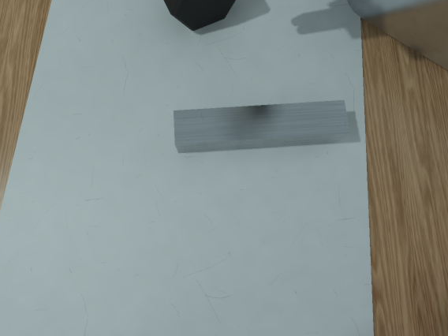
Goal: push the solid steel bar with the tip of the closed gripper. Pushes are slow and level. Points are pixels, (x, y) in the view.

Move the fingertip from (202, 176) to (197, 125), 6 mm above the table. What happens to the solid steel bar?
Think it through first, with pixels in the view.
In the view, it goes mostly up.
The center of mass is at (258, 127).
The push's line passes left of the center of mass.
Pushing up, left of the center of mass, turns it clockwise.
Answer: It slides, and turns clockwise by about 20° (seen from above).
